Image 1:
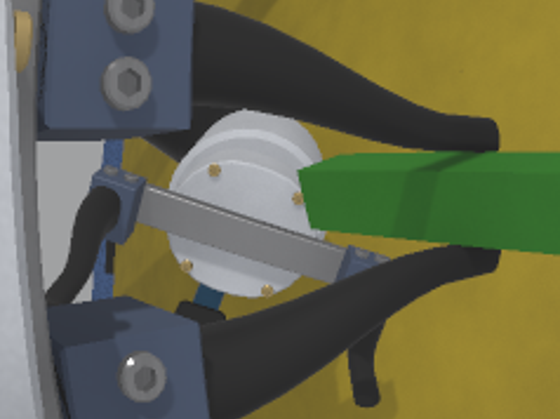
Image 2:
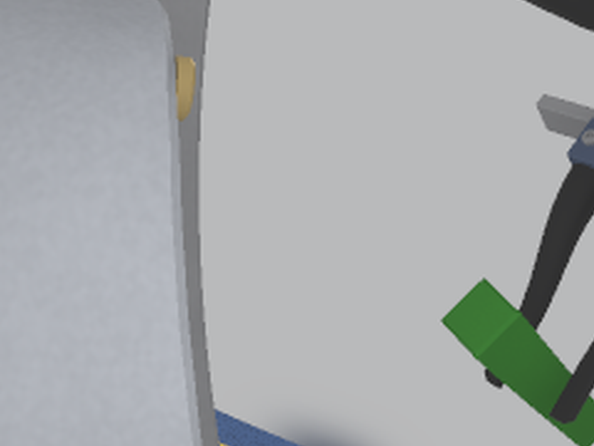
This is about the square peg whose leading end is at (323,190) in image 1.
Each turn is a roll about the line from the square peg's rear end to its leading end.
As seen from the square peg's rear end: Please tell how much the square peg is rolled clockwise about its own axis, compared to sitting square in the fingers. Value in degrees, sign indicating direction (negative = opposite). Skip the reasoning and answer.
-15
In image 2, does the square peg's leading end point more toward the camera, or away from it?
toward
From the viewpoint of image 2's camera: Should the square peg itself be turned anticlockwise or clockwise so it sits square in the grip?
anticlockwise
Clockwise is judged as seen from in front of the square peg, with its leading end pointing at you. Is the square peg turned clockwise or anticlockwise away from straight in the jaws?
clockwise
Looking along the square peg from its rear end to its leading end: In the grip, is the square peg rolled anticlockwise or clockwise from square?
anticlockwise
